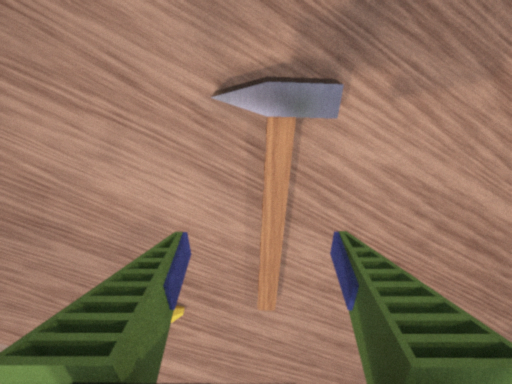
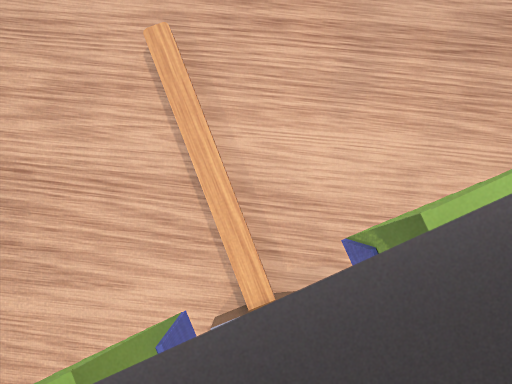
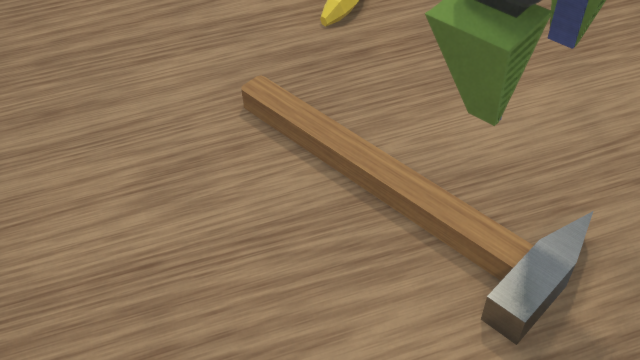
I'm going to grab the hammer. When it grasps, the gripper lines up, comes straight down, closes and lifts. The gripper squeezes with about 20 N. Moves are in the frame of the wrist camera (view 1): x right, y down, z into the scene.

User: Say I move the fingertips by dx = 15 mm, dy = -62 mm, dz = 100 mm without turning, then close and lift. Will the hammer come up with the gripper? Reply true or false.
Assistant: true

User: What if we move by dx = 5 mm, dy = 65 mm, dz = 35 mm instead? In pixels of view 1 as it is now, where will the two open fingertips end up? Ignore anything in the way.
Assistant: [211, 337] and [324, 337]

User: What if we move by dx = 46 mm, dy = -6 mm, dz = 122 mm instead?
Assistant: [270, 212] and [345, 212]
